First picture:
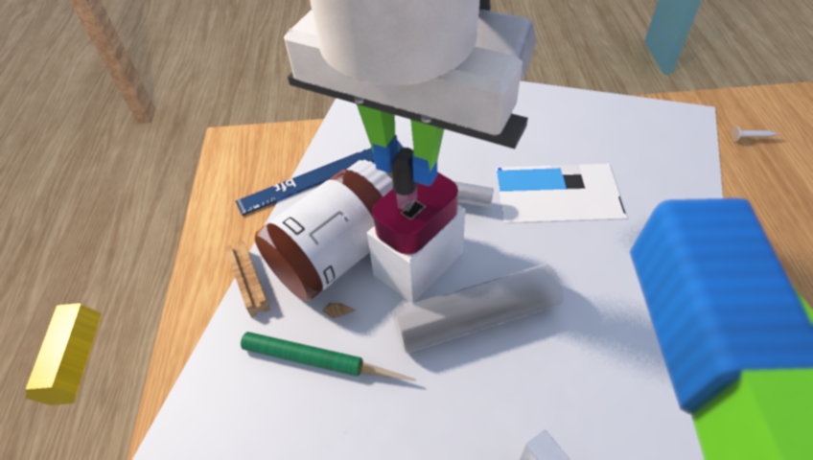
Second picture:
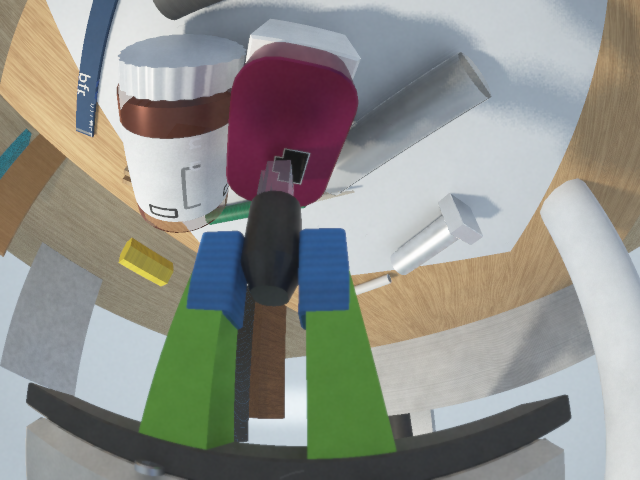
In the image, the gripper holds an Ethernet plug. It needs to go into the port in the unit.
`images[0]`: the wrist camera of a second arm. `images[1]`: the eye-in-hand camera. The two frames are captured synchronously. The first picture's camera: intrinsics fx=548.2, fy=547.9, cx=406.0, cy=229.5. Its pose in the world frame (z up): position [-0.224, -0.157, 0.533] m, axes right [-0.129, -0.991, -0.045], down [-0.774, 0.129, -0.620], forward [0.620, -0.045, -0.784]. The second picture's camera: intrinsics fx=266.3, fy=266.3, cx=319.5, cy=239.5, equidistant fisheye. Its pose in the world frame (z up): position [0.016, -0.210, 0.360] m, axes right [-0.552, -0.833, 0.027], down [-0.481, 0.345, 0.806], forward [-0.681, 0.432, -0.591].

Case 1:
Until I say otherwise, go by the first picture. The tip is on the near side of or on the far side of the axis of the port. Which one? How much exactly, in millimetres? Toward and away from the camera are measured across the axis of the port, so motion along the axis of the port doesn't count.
1.7 mm to the far side

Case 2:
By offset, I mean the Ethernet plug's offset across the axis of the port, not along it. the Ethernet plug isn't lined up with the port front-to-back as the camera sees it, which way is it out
back, away from the camera

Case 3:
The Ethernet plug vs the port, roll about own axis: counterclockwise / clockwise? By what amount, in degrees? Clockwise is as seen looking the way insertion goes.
15.5° counterclockwise

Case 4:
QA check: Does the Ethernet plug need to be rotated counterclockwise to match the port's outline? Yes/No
No
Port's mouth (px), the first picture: (413, 209)
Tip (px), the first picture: (407, 202)
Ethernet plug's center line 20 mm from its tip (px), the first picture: (406, 178)
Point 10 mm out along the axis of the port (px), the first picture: (412, 198)
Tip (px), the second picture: (281, 175)
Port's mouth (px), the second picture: (293, 167)
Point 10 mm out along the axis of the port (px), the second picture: (291, 189)
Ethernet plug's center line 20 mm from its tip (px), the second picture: (275, 228)
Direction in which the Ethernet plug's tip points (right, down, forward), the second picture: [-0.03, -0.81, 0.59]
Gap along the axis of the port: 4.2 mm
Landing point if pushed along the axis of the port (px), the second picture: (282, 167)
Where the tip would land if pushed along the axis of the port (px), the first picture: (408, 207)
